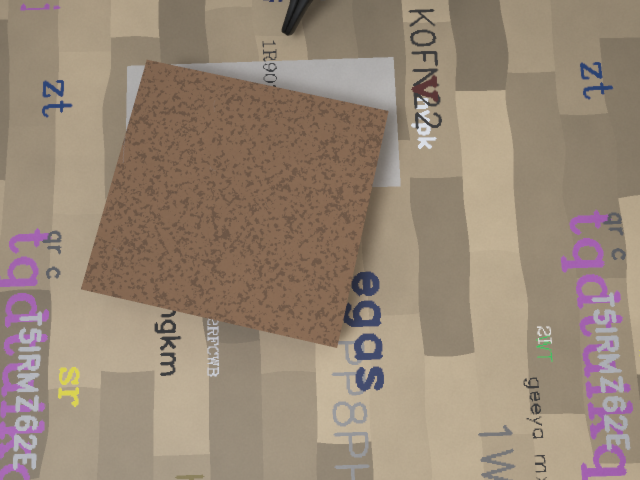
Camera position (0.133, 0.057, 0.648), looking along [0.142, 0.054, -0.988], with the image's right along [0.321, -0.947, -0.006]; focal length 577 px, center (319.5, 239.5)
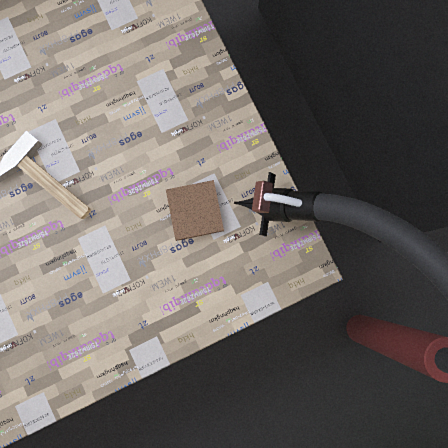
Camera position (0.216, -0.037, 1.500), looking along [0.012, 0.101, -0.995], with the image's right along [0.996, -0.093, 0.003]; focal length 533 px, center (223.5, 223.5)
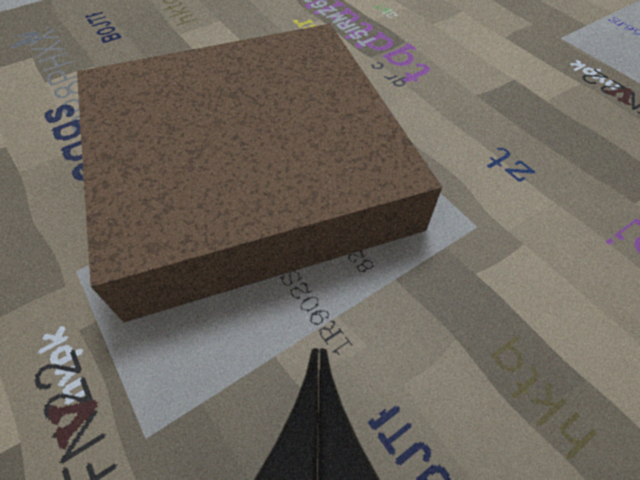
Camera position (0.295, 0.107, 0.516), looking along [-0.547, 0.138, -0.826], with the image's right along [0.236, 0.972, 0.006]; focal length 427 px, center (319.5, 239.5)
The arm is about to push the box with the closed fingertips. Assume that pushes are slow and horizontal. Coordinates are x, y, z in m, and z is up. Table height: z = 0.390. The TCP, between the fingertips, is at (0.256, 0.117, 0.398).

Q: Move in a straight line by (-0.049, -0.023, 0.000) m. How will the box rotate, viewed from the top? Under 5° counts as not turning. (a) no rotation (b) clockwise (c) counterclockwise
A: b

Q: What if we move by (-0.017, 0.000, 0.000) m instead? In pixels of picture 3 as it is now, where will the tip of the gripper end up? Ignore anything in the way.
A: (305, 301)

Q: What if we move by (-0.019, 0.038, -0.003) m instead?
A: (418, 277)

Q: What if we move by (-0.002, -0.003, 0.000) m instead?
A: (305, 350)

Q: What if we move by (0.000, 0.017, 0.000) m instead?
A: (376, 342)
